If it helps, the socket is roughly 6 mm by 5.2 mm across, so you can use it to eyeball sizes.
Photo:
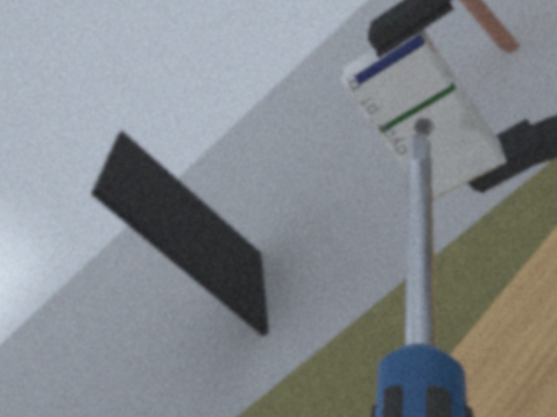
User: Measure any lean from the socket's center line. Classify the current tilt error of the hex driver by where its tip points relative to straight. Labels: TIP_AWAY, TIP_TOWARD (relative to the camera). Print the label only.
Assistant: TIP_TOWARD

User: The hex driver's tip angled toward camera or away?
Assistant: toward

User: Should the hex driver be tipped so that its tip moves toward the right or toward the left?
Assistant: Its tip should move toward the left.

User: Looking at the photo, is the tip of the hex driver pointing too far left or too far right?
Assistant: It's pointing too far right.

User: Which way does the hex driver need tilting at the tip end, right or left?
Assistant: Left

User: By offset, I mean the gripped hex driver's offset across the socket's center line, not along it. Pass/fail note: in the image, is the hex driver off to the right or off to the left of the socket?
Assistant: Off to the left

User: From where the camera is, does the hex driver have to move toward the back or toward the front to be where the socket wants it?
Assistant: back

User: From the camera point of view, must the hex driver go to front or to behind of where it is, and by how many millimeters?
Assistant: To behind, 3.1 mm

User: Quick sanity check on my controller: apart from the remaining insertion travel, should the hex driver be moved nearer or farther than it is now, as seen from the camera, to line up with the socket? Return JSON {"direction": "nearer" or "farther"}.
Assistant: {"direction": "farther"}
